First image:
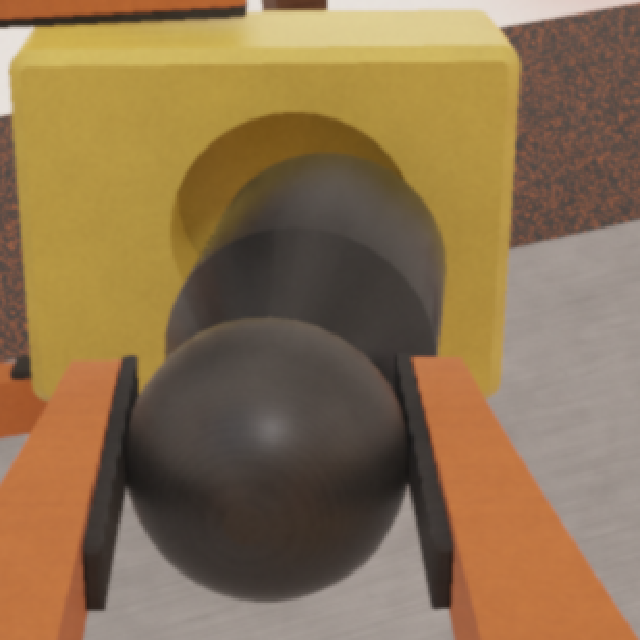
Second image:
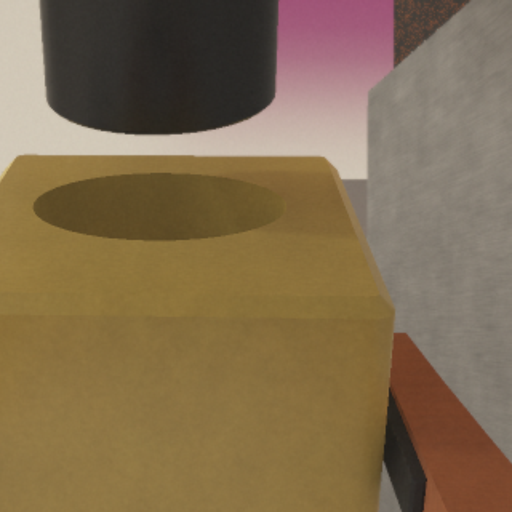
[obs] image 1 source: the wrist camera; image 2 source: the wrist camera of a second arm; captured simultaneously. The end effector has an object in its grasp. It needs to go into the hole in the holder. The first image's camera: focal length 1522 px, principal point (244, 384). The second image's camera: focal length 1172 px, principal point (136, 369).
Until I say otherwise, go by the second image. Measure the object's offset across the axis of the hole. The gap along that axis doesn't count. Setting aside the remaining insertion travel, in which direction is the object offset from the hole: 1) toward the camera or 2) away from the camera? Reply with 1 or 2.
2
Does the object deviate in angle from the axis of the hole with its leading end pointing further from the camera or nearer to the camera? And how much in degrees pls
further, 8°
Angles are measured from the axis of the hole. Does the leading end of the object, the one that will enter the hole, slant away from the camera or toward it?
away
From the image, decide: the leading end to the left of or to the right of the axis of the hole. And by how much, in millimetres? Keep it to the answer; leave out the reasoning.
right, 0.1 mm
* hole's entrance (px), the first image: (293, 232)
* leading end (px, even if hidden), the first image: (328, 265)
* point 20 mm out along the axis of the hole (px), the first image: (296, 290)
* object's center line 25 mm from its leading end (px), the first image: (302, 346)
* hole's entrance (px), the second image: (159, 203)
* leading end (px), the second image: (160, 96)
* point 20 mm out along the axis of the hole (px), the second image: (159, 30)
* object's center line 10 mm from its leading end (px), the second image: (159, 10)
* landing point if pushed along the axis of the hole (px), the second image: (160, 195)
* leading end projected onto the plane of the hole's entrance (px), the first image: (324, 232)
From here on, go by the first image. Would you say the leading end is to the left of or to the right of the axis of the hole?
right
